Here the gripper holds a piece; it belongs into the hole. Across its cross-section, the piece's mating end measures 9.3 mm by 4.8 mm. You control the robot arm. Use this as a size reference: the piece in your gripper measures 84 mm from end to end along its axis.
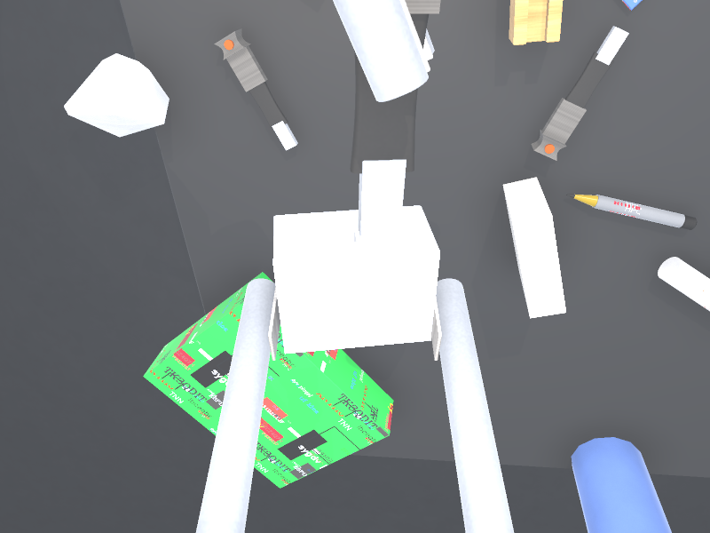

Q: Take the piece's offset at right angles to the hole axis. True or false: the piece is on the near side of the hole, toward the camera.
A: True
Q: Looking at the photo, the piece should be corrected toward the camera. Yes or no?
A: No
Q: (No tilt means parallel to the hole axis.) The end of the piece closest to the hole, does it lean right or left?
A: It leans left.
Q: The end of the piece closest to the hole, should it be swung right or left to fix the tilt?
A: It should be swung right.
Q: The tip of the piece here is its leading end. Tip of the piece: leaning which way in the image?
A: Left
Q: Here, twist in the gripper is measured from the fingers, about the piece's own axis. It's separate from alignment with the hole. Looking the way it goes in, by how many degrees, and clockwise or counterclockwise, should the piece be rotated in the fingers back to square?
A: It should be rotated 17° clockwise back to square.
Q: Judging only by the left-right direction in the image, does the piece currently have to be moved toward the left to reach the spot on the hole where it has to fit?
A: Yes
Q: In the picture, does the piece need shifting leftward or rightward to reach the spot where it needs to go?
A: It needs shifting leftward.
